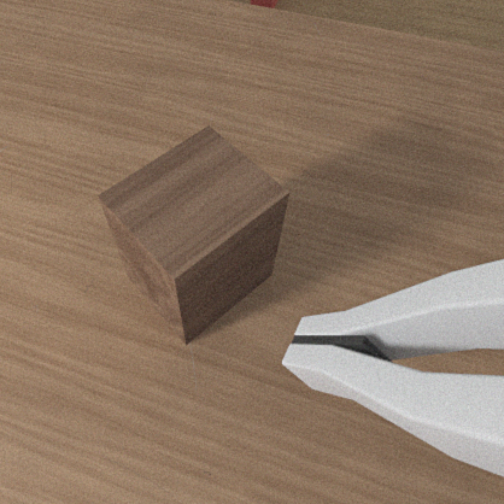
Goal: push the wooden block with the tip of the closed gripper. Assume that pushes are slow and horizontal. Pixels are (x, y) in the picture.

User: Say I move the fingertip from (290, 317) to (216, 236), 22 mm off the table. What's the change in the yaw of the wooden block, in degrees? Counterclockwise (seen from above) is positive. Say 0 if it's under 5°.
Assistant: 35
